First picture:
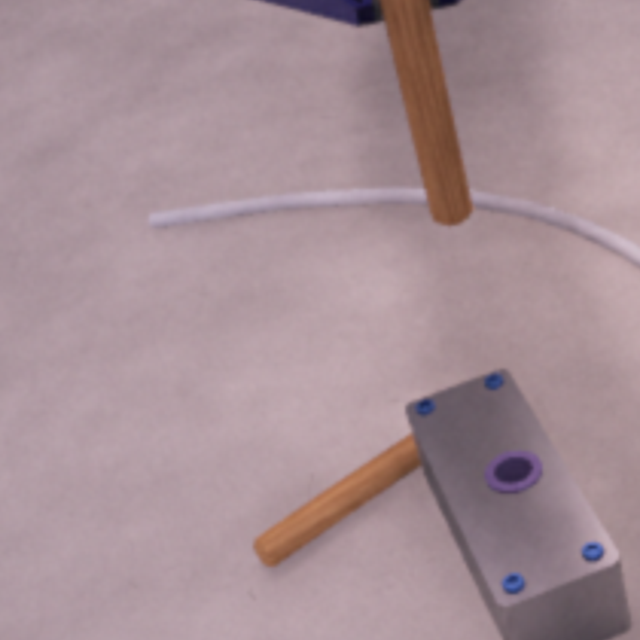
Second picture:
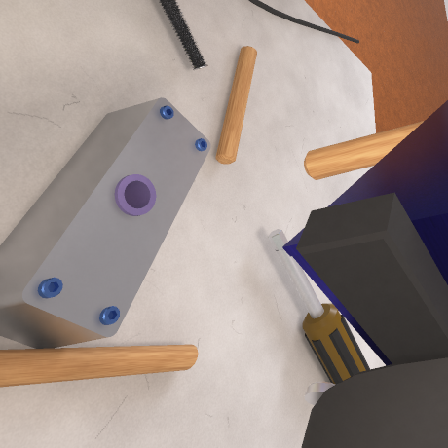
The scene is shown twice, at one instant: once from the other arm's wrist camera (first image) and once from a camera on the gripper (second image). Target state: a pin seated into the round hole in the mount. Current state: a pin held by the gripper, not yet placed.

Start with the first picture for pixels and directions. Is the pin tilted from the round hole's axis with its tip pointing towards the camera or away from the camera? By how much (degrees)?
away, 3 degrees
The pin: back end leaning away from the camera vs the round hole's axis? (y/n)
no
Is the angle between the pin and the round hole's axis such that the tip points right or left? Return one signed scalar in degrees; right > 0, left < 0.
+1
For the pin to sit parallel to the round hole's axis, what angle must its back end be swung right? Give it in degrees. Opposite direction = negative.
+1
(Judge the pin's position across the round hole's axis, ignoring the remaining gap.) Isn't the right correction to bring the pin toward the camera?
Yes
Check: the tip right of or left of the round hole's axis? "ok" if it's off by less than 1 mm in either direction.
ok
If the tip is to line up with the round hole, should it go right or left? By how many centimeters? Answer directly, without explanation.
0.0 cm
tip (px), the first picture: [453, 218]
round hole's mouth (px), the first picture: [513, 470]
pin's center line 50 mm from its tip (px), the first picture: [409, 23]
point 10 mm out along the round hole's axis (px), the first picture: [506, 441]
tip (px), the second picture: [309, 166]
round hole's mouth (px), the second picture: [137, 194]
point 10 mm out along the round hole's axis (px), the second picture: [161, 188]
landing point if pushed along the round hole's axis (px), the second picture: [122, 212]
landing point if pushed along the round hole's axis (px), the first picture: [506, 449]
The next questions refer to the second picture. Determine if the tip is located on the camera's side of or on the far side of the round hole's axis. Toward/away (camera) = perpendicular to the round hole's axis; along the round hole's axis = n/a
camera's side
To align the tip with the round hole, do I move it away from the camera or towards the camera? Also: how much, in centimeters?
away, 0.7 cm
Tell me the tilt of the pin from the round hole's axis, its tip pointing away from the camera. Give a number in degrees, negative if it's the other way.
-3
